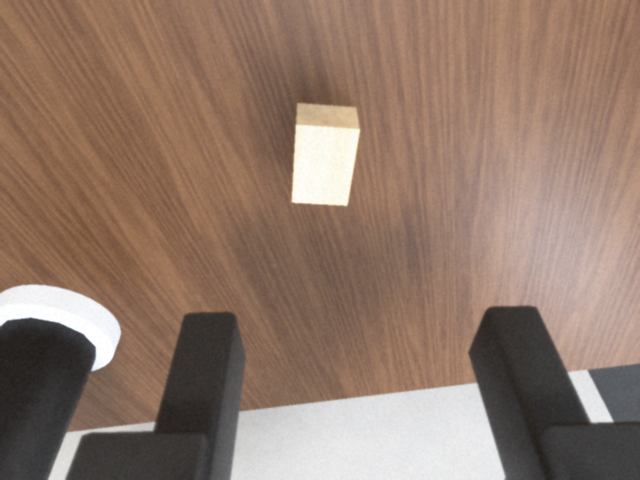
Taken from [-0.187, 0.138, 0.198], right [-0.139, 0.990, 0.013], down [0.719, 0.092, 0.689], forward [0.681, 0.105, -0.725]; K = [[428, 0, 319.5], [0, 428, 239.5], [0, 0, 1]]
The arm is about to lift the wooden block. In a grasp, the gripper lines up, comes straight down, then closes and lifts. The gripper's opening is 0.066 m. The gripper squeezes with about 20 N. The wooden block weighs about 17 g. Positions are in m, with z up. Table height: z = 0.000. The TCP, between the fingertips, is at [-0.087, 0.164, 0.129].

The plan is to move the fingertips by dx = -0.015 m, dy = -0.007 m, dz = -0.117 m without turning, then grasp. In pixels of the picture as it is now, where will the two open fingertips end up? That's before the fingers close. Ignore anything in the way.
[257, 96] and [402, 93]

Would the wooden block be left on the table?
Yes

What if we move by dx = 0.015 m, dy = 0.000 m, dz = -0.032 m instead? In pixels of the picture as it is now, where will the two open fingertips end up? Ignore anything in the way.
[251, 285] and [434, 281]

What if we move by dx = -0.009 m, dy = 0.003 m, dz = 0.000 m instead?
[252, 316] and [497, 311]

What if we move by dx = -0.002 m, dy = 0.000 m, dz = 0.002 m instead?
[241, 337] and [480, 332]

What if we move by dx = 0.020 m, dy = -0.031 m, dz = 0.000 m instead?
[140, 364] and [355, 360]

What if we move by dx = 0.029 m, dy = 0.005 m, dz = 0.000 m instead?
[257, 385] and [456, 381]

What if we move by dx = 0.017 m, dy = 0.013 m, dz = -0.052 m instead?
[288, 251] and [452, 247]

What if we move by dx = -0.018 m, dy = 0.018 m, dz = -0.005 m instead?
[313, 284] and [559, 279]

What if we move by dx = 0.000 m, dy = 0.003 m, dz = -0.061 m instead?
[268, 201] and [438, 197]
